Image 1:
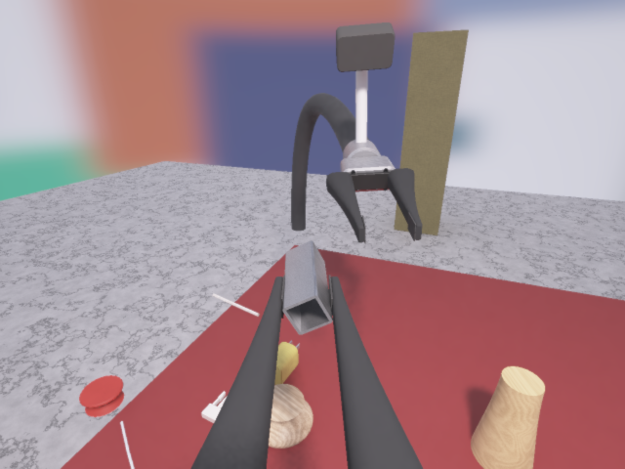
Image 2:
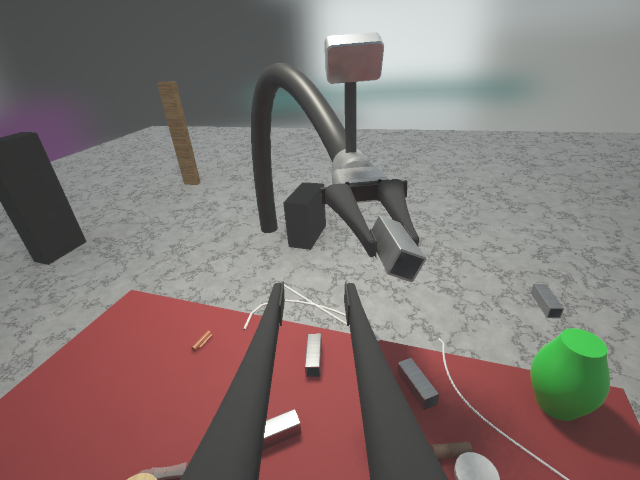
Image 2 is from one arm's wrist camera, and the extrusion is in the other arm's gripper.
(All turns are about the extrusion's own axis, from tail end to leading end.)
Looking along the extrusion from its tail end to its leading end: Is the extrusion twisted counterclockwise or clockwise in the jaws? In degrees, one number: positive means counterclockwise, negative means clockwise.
+27
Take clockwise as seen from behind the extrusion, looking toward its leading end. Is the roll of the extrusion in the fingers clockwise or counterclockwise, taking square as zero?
Counterclockwise
